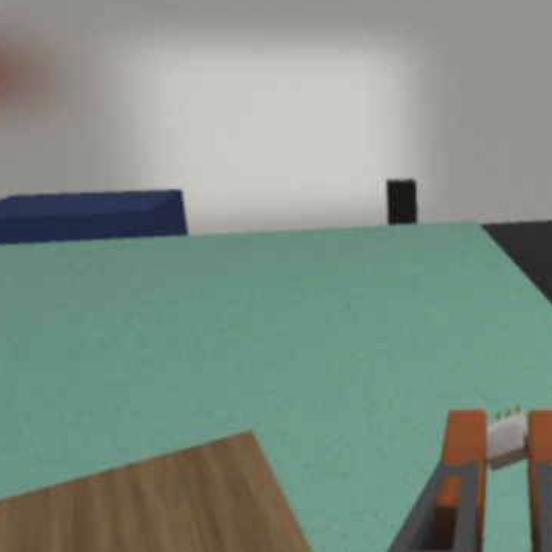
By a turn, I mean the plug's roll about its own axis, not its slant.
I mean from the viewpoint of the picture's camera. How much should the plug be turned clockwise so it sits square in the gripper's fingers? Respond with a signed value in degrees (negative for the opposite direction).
23.2
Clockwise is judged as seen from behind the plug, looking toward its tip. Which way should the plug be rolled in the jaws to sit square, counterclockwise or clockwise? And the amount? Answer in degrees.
23.2 degrees clockwise
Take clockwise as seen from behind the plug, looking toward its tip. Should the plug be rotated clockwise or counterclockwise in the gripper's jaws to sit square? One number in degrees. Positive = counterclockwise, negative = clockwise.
-23.2
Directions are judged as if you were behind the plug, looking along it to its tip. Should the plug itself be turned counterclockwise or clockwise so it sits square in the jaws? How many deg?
23.2 degrees clockwise
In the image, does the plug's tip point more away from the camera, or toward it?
Away
